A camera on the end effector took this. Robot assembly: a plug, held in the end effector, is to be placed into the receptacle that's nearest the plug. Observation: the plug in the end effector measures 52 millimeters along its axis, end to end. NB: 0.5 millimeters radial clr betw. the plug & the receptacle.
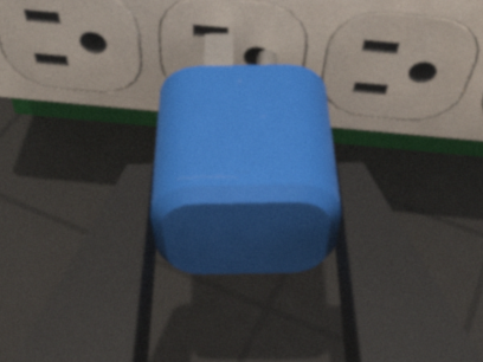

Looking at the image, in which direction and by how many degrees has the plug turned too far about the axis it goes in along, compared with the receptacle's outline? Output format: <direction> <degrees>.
counterclockwise 3
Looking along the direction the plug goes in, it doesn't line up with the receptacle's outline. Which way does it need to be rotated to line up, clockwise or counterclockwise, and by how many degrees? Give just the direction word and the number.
clockwise 3
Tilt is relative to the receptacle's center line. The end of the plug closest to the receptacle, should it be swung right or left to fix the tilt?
It should be swung right.
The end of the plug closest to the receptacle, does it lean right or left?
It leans left.
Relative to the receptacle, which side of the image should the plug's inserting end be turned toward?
Right
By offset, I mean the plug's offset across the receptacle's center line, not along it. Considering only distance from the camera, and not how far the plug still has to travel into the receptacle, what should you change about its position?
Move it farther from the camera
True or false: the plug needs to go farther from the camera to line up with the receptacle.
True
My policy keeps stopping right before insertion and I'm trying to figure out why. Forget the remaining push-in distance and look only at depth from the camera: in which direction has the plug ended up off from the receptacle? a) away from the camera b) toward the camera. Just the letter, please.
b
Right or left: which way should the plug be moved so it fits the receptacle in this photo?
left
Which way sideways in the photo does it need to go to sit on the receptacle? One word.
left
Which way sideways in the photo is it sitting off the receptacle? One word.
right
